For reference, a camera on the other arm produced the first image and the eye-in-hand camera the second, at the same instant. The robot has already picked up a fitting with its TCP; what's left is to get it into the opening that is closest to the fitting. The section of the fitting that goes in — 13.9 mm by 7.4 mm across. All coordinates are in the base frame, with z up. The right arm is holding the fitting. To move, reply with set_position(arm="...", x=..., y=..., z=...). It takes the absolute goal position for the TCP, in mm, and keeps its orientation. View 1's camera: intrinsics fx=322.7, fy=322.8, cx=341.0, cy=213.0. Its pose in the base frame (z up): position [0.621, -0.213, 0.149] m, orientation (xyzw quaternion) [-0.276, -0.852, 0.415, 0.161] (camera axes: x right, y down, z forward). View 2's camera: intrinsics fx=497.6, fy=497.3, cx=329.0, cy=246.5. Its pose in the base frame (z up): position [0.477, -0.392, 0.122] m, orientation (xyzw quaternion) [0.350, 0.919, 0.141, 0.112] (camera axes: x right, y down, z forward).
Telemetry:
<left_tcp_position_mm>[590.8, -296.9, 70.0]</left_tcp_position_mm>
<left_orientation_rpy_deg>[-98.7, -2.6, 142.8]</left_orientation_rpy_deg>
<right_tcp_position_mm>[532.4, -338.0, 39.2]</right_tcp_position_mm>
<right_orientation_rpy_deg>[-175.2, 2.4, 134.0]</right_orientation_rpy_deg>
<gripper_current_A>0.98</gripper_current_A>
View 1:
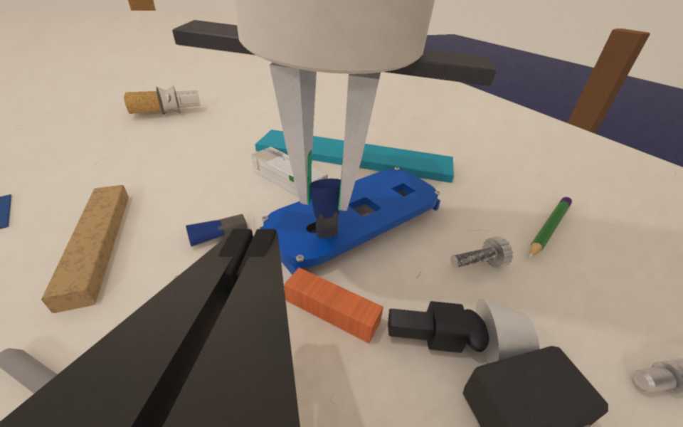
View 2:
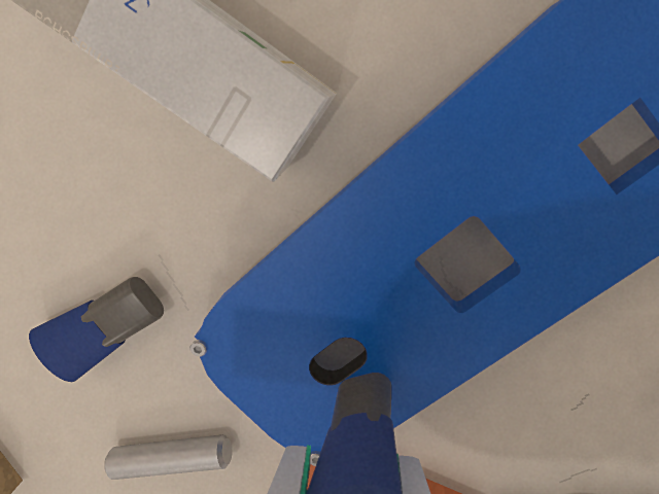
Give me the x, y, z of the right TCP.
[532.4, -338.0, 39.2]
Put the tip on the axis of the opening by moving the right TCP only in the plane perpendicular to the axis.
set_position(arm="right", x=532.9, y=-347.7, z=39.2)
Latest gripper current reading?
0.98 A
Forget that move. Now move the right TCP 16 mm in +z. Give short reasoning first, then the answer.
Now at [532.4, -338.0, 39.2]
Move by [0.0, 0.0, 16.0]
x: 532.4 + 0.0 = 532.4
y: -338.0 + 0.0 = -338.0
z: 39.2 + 16.0 = 55.2
=> set_position(arm="right", x=532.4, y=-338.0, z=55.2)
